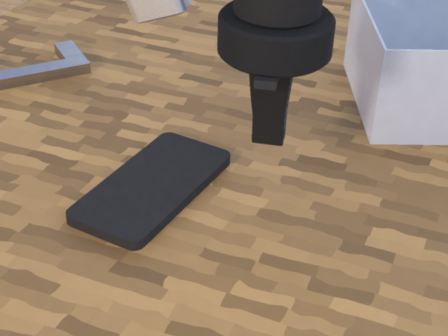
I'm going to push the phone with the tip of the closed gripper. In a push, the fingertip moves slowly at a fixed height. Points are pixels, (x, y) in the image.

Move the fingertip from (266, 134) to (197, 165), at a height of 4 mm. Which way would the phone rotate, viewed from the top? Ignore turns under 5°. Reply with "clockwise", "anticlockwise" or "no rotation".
no rotation
